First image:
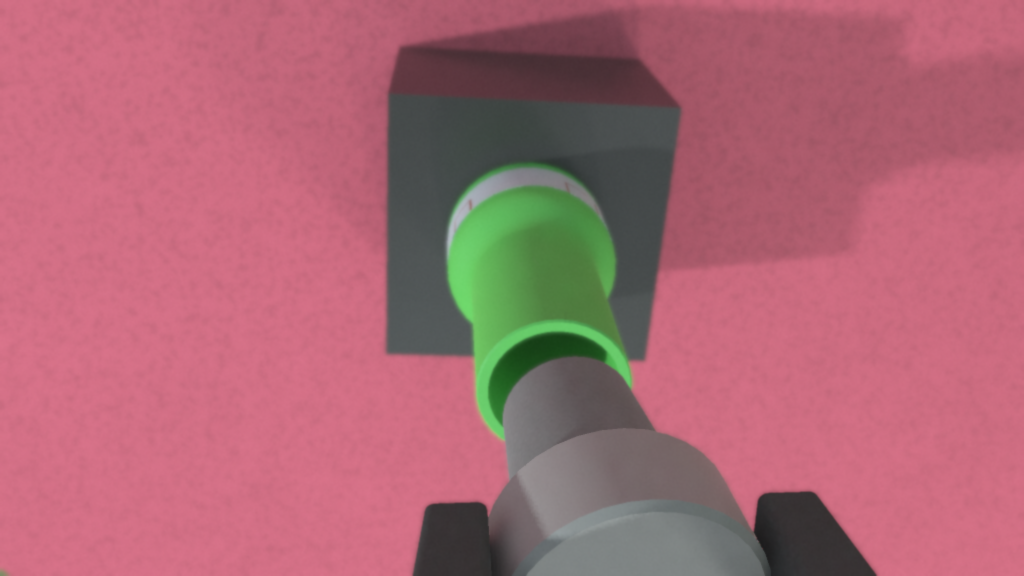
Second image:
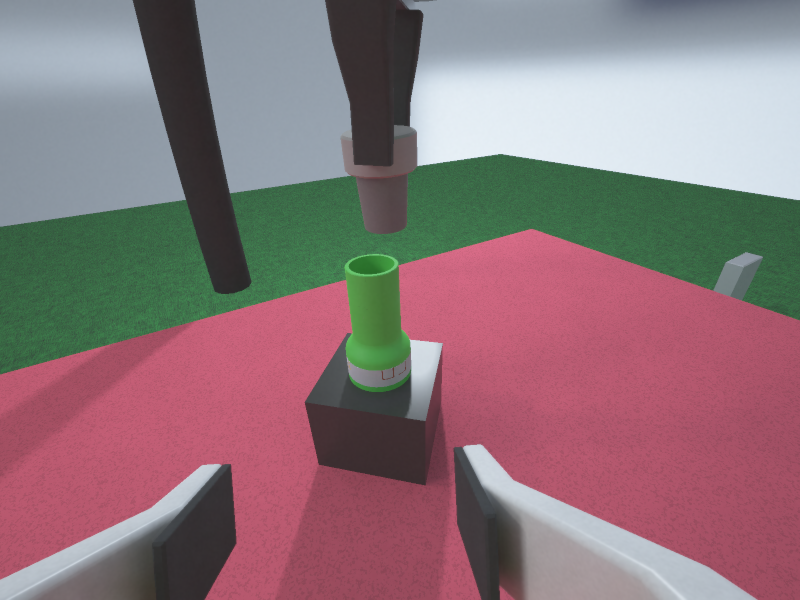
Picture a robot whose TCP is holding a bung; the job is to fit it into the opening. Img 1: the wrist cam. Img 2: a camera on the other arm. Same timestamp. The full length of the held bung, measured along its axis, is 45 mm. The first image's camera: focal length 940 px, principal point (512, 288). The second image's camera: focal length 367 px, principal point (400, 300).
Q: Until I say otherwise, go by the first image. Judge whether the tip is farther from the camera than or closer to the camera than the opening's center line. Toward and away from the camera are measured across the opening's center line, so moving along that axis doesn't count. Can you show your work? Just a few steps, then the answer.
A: The first image: tip at (568, 414), opening at (554, 390)
The second image: tip at (385, 225), opening at (371, 264)
Let g be the gap along the axis, d the offset away from the first image's camera, and s the offset to the right in the first image
s ≈ 1.6 mm
In the first image it looks 4.2 mm out along the axis: 0.54 g + 0.84 d - 0.01 s = 4.2
In the second image it looks 19.4 mm out along the axis: 0.91 g + 0.03 d - 0.4 s = 19.4
Solving: g = 22.3 mm, d = -9.3 mm
=> Closer
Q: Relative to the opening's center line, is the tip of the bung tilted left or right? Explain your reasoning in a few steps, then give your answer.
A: Tip at (568, 414)
30 mm back along its center line: (610, 537)
If it were straight, that would be at (593, 537)
The difference has a component of 16.4 px right
At about 7.43 px/mm, that's 16.4 / 7.43 = 2.2 mm
Its back end leans asin(2.2 / 30) = 4° that way, so its tip points left
=> Left
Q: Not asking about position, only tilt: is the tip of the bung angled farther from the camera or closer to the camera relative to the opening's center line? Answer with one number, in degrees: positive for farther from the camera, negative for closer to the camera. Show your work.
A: If it were straight, the bung would be seen about 34° from end-on
It's seen about 35° from end-on
Its back end leans 35 - 34 = 1° farther from the camera, so its tip points closer to the camera
=> -1
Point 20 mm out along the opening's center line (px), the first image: (566, 452)
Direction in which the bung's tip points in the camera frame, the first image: [-0.13, -0.43, 0.89]
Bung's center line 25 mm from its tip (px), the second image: (381, 176)
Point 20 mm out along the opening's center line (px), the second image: (368, 229)
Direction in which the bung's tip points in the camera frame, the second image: [0.05, 0.83, 0.56]
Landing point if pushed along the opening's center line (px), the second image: (388, 264)
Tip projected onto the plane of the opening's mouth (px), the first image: (555, 347)
